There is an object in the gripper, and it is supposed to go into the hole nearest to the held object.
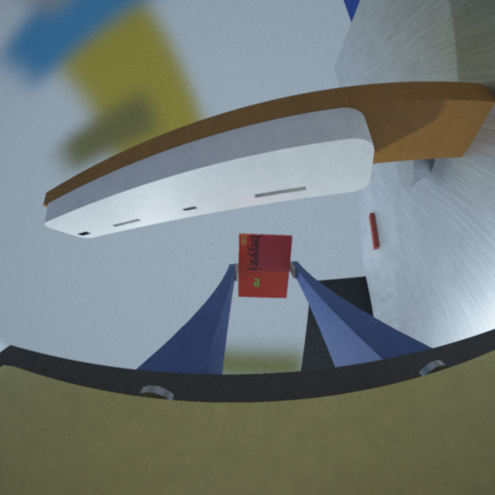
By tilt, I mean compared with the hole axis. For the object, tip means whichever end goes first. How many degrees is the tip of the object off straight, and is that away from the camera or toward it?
33°, toward the camera

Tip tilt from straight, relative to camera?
33° toward the camera.

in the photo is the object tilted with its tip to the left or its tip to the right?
right

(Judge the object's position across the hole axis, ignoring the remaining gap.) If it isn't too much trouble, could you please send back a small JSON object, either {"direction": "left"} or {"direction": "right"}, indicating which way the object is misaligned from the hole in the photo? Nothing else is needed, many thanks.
{"direction": "left"}

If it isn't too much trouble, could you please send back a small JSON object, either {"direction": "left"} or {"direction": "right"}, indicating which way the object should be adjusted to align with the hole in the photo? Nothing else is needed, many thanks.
{"direction": "right"}
